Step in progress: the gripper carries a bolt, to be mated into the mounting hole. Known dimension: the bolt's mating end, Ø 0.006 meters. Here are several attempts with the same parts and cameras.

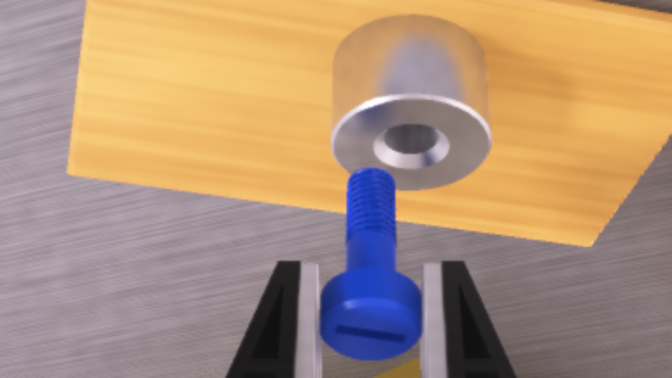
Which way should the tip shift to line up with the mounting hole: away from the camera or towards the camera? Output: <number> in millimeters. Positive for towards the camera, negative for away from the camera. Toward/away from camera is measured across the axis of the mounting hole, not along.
0.8

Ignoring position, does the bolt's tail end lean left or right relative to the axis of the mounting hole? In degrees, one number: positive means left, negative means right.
-0.1

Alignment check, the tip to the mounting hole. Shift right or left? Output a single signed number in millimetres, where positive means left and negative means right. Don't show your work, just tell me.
-5.0
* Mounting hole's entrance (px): x=411, y=146
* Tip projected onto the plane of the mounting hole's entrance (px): x=371, y=151

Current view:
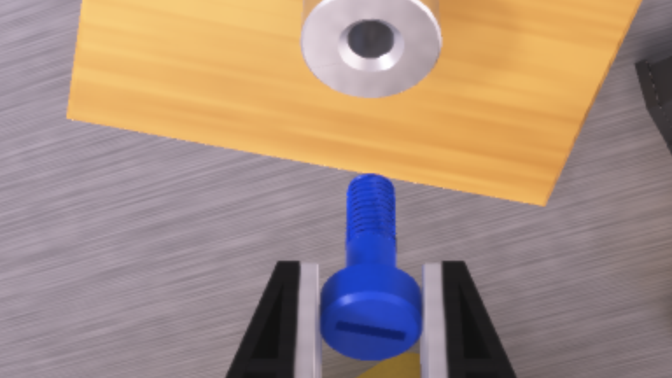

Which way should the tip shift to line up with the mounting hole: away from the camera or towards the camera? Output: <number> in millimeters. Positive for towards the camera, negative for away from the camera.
0.0

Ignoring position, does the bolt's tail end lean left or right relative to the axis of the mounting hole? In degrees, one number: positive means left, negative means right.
0.0

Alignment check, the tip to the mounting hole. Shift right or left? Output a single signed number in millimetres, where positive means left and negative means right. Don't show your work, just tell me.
0.0
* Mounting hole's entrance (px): x=370, y=45
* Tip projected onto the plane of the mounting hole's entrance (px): x=370, y=45

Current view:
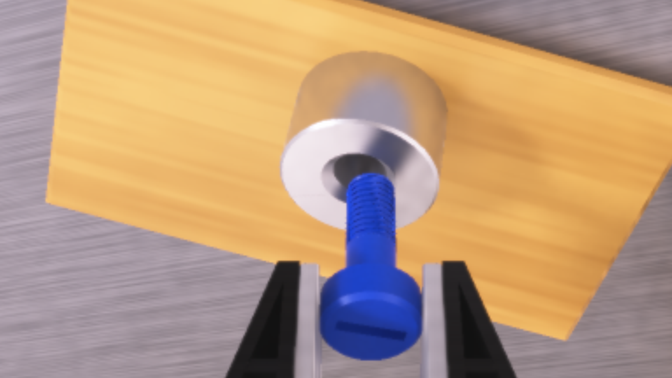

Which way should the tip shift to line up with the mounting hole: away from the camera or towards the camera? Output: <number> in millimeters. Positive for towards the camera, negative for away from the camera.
-0.9

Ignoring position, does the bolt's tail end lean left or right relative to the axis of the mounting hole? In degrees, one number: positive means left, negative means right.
-7.1

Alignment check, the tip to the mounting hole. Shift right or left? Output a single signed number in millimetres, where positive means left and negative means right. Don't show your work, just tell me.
1.7
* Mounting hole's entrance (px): x=358, y=180
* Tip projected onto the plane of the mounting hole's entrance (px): x=373, y=178

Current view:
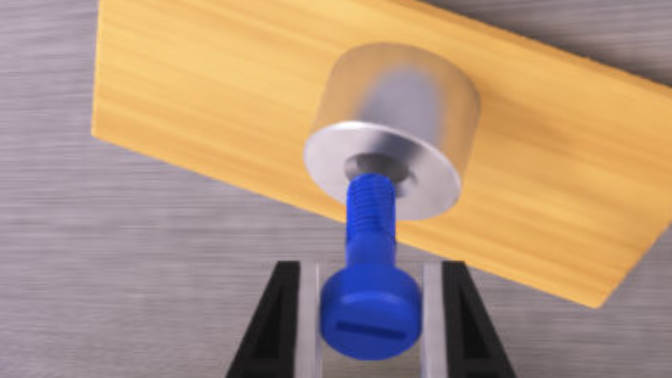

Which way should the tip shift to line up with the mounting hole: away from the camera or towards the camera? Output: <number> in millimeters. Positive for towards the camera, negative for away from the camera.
1.2

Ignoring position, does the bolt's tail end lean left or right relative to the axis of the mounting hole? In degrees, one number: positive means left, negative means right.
-11.8

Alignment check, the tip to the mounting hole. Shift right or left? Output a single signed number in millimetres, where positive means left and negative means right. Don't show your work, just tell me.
-0.6
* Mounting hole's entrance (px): x=380, y=176
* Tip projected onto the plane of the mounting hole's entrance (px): x=373, y=179

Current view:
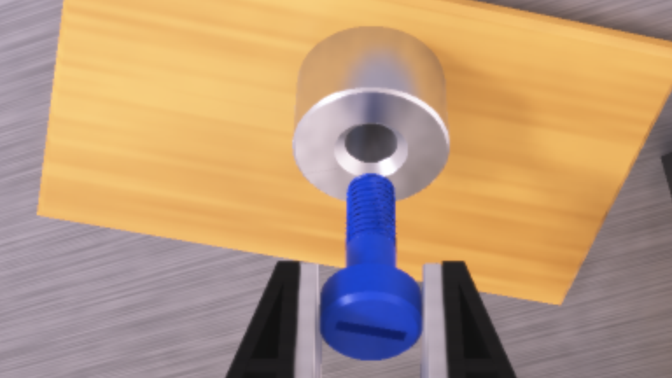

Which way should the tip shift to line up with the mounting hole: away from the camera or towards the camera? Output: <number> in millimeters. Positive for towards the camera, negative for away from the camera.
0.1

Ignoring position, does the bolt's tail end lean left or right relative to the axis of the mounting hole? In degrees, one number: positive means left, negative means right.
0.0

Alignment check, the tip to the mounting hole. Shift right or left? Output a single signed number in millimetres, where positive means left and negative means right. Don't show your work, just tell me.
0.0
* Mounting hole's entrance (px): x=371, y=150
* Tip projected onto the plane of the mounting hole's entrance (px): x=370, y=151

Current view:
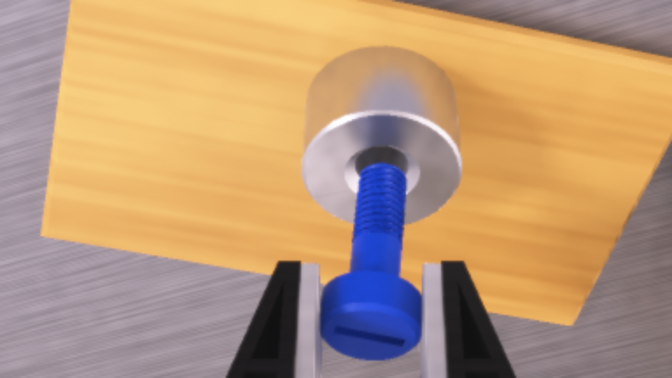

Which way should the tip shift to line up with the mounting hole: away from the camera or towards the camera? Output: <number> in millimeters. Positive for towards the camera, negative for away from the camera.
-2.6

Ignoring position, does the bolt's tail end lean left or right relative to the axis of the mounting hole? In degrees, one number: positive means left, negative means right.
4.4

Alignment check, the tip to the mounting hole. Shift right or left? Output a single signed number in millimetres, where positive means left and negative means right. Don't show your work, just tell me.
0.1
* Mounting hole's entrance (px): x=382, y=173
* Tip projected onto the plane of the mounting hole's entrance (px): x=382, y=158

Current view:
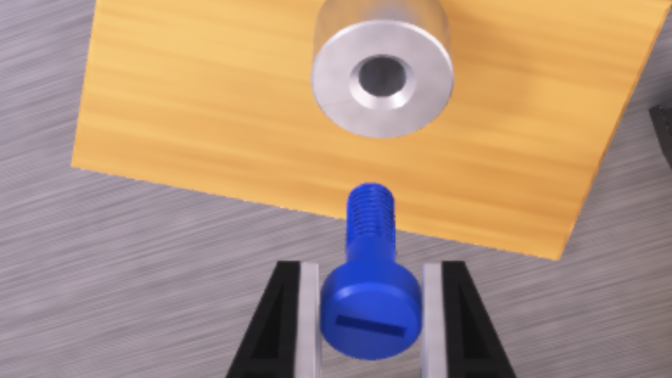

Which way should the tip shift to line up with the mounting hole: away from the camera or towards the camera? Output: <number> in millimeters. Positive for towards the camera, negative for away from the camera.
1.4

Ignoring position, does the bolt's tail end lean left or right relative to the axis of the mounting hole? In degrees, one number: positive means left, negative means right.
-0.1

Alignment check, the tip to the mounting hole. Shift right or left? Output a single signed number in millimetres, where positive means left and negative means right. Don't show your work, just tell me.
-1.7
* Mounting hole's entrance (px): x=382, y=82
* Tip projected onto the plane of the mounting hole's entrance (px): x=370, y=90

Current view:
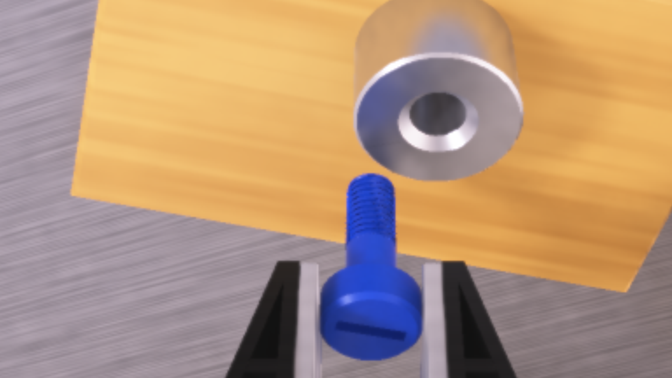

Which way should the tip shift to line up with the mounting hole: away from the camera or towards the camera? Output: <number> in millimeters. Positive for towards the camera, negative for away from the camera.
10.5

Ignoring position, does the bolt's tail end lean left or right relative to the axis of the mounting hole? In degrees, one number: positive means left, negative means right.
0.0

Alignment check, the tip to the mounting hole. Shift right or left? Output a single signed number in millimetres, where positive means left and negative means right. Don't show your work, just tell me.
-8.4
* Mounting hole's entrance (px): x=438, y=121
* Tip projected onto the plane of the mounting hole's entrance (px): x=370, y=188
